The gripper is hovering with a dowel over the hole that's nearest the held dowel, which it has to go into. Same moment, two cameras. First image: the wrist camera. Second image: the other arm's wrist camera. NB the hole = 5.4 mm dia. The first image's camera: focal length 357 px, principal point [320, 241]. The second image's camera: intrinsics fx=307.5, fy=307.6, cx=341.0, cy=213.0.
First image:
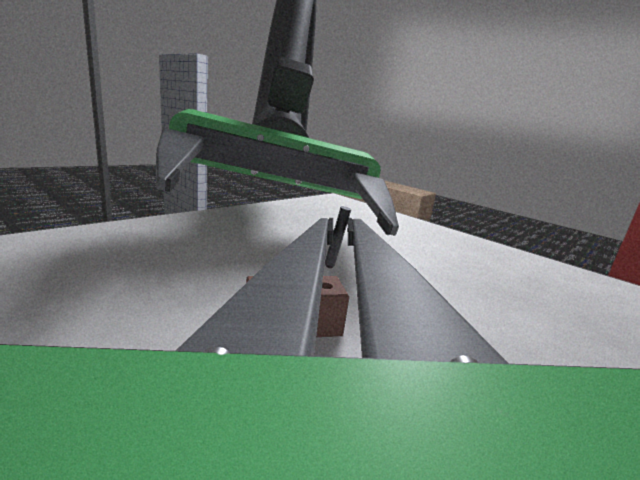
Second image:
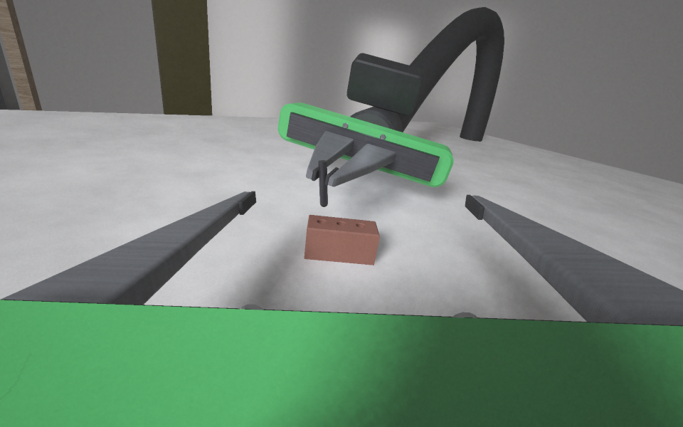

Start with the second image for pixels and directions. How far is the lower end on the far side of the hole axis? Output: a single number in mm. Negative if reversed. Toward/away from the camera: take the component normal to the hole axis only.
1.1
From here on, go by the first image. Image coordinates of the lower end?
[328, 267]
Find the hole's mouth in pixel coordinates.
[326, 285]
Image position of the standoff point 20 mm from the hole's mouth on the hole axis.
[331, 244]
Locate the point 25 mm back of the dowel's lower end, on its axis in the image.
[344, 214]
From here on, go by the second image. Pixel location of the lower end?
[324, 206]
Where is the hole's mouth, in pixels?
[321, 221]
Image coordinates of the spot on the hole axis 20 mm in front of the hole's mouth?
[325, 190]
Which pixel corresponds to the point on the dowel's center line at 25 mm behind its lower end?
[322, 165]
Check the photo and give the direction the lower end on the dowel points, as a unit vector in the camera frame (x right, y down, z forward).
[0.01, 0.92, 0.40]
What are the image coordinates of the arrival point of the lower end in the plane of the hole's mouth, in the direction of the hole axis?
[322, 220]
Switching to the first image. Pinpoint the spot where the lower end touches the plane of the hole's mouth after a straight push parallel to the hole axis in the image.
[326, 286]
